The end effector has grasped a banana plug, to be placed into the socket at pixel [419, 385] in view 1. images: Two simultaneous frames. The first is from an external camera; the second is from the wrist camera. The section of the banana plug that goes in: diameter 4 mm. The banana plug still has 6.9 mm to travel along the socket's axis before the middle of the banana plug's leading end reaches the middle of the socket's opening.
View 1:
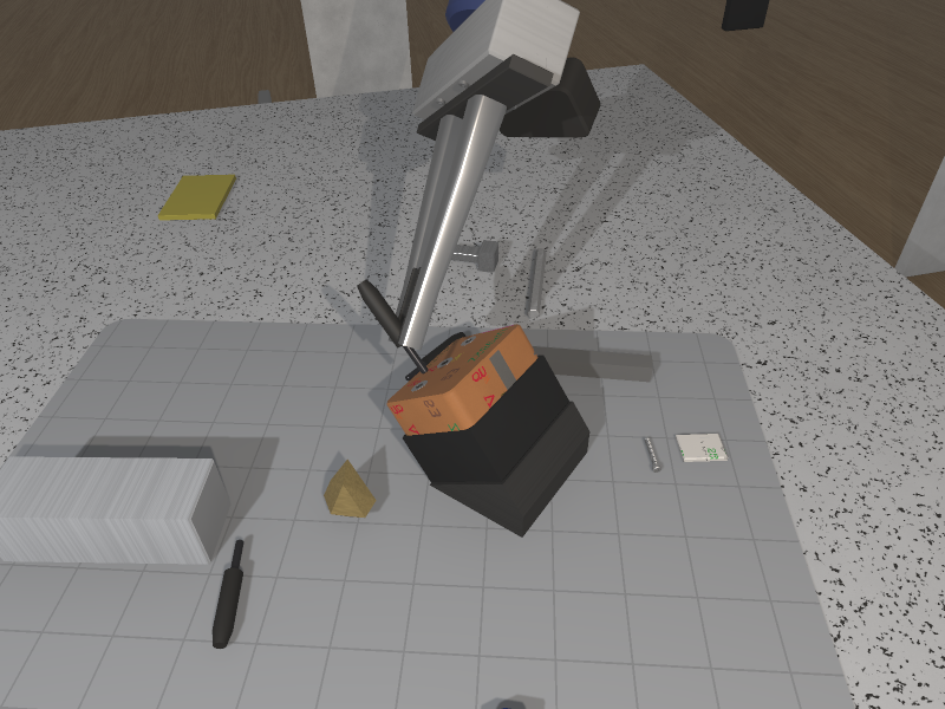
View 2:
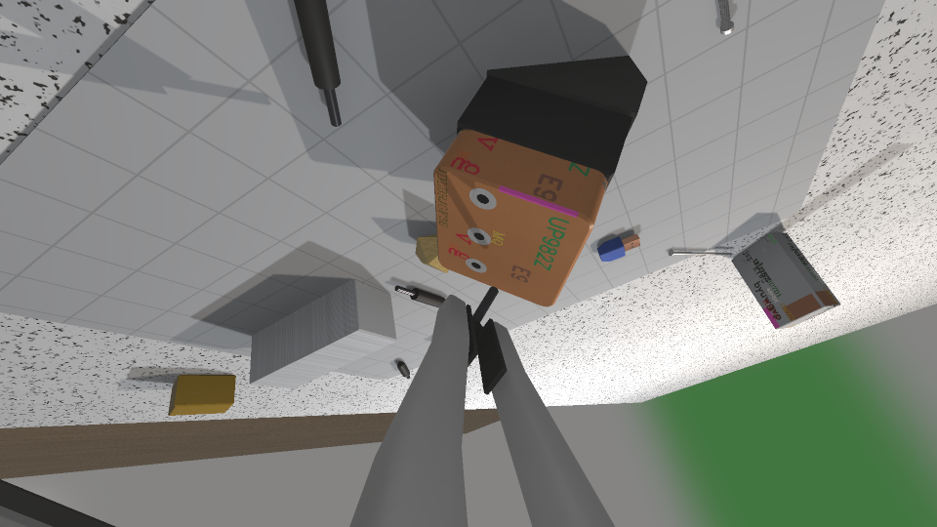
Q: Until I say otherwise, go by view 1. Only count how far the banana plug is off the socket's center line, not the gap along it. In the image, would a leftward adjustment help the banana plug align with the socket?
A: Yes
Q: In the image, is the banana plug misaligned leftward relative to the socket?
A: No
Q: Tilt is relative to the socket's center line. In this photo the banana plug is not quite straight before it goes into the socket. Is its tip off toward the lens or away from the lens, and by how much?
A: Toward the lens, 6°
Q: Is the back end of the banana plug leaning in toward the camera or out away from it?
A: away
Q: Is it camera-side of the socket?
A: Yes.
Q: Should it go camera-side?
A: No.
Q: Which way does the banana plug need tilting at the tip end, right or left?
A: Left
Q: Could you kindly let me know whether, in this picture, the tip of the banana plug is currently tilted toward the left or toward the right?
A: The tip is tilted toward the right.
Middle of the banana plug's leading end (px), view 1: (425, 372)
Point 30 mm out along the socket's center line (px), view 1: (388, 336)
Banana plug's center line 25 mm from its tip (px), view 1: (396, 331)
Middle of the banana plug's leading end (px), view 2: (495, 288)
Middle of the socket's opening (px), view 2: (476, 265)
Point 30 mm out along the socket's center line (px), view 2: (446, 326)
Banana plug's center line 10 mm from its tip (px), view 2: (483, 307)
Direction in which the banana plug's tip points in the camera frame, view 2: [0.50, -0.73, 0.47]
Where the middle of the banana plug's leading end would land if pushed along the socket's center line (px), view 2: (500, 275)
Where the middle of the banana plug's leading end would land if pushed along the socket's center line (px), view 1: (432, 383)
